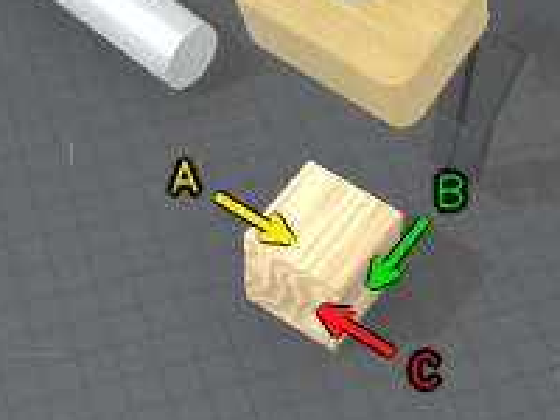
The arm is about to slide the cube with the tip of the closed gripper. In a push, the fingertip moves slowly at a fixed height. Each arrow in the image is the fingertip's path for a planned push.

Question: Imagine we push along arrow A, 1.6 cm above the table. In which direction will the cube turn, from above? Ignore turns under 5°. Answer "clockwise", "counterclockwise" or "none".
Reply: none
